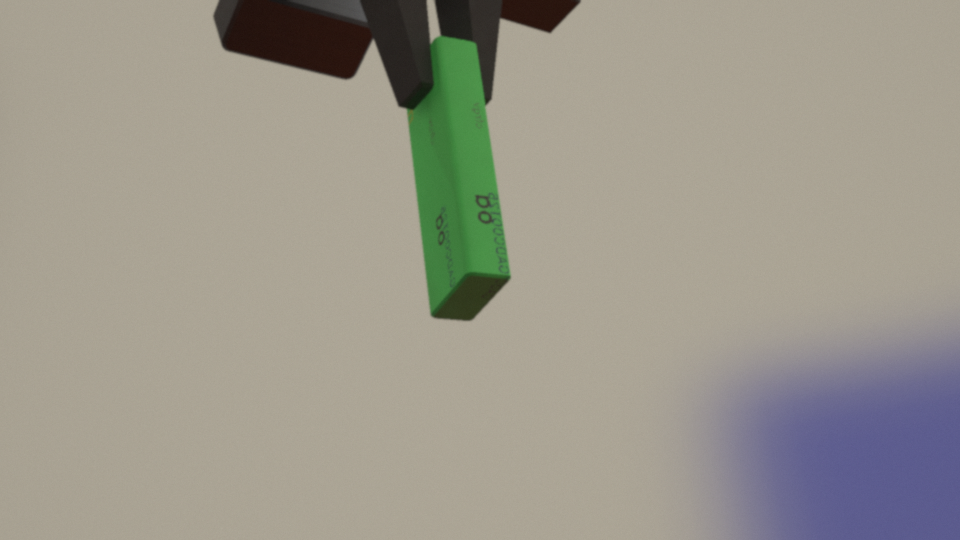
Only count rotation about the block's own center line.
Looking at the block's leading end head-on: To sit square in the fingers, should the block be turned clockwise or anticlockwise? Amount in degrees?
clockwise, 8°

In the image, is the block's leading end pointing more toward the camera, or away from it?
toward
